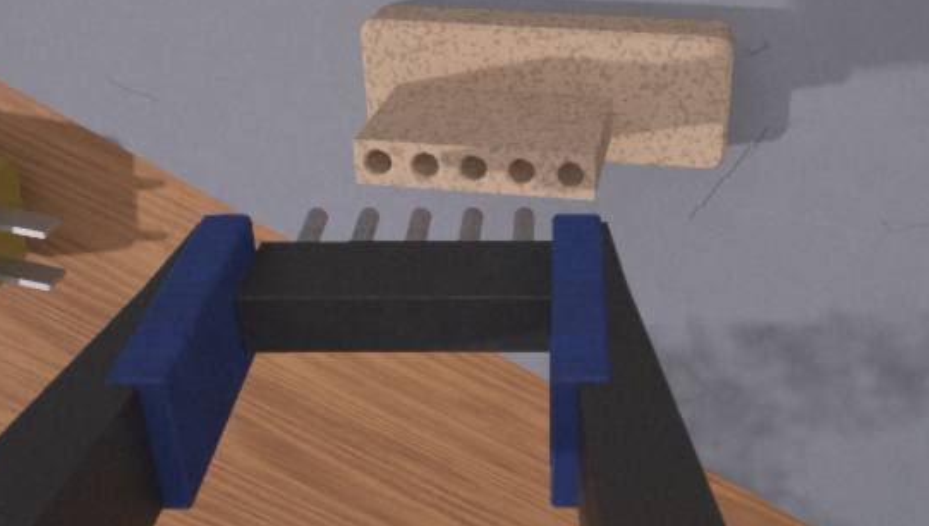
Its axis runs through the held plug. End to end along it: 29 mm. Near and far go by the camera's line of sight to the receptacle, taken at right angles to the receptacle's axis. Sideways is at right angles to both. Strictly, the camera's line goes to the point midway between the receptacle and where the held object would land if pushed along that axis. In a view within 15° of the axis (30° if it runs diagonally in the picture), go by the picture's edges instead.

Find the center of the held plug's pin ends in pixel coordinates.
(421, 216)
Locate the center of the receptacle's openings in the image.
(473, 169)
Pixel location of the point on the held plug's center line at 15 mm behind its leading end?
(409, 268)
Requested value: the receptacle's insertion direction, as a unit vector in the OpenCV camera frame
[0.15, -0.44, 0.89]
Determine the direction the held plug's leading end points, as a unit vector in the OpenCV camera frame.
[-0.01, -0.46, 0.89]
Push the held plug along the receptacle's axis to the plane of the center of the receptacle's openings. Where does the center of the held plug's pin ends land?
(441, 180)
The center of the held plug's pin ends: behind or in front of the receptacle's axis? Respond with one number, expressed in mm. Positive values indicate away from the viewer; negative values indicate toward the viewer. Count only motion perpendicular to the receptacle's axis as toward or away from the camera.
5
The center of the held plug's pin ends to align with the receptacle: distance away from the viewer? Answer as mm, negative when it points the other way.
-5
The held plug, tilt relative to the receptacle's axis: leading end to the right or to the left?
left
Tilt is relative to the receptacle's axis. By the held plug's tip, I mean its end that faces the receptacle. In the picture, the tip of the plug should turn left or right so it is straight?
right
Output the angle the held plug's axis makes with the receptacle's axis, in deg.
8.8
